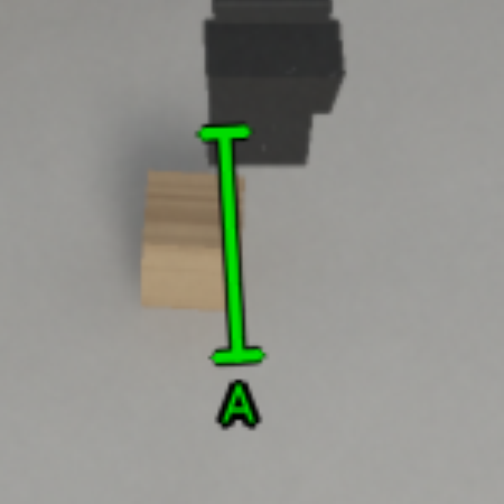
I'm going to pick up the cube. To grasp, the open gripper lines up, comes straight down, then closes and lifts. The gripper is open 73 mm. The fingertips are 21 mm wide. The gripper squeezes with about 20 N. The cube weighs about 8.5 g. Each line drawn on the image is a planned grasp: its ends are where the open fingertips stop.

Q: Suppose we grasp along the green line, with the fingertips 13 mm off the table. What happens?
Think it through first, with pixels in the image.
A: Open fingertips: (224, 132) and (237, 356)
Way in: clear.
The fingers overlap it by 11 mm from their tips.
Width at the pads: 24 mm
Once gripped, the pads press on it head-on.
Weight: about 8.5 g
Center of mass: (192, 241), 7 mm horizontally from the middle of where it's gripped
The pads can hold that.
Answer: It's held firmly, and lifts cleanly.
